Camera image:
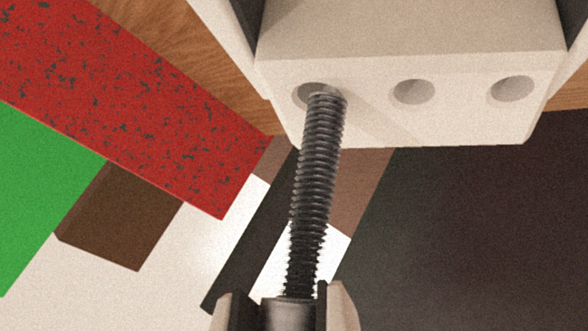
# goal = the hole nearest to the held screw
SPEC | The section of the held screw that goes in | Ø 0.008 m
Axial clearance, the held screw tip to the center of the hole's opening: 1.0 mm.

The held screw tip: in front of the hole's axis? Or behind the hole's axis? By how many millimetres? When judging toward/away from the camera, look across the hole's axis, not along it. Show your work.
Tip at [328, 99], hole at [317, 99]
Gap along the axis ≈ 1.0 mm
Pushed straight in, it lands at [329, 94]
Its miss has a component of 5.5 px toward the viewer
Scale that way ≈ 3.06 px/mm
Offset = 5.5 / 3.06 = 1.8 mm
Final answer: 1.8 mm in front
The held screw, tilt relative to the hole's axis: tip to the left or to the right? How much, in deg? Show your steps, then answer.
Tip at [328, 99]
30 mm back along its center line: [304, 251]
If it were straight, that would be at [317, 245]
The difference has a component of 11.7 px to the left
At about 5.81 px/mm, that's 11.7 / 5.81 = 2.0 mm
Its back end leans asin(2.0 / 30) = 4° that way, so its tip points to the right
Final answer: 4° right
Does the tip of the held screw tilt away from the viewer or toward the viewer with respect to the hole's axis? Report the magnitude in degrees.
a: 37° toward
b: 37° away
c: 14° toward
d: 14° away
c
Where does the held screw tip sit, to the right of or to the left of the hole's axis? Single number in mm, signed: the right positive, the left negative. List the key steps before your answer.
Tip at [328, 99], hole at [317, 99]
Gap along the axis ≈ 1.0 mm
Pushed straight in, it lands at [329, 94]
Its miss has a component of 10.8 px to the right
Scale that way ≈ 5.05 px/mm
Offset = 10.8 / 5.05 = 2.1 mm
Final answer: 2.1
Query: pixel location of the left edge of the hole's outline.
[296, 96]
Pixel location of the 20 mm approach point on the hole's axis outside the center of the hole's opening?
[309, 188]
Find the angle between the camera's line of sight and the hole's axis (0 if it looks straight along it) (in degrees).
53
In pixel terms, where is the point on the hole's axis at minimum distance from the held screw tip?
[317, 103]
